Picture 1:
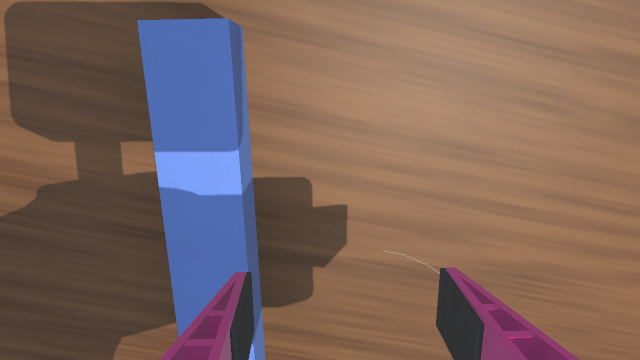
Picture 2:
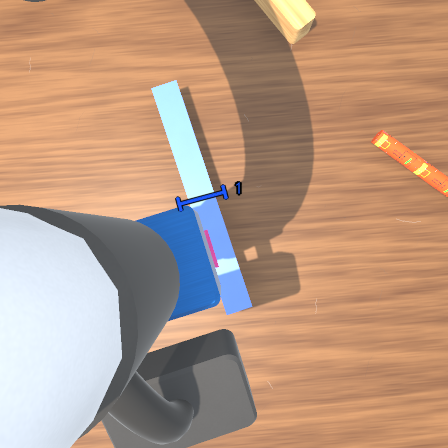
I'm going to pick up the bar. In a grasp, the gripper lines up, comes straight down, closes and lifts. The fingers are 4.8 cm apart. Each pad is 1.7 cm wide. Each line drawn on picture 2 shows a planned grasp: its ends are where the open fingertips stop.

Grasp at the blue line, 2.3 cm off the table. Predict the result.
It's held firmly, and lifts cleanly.
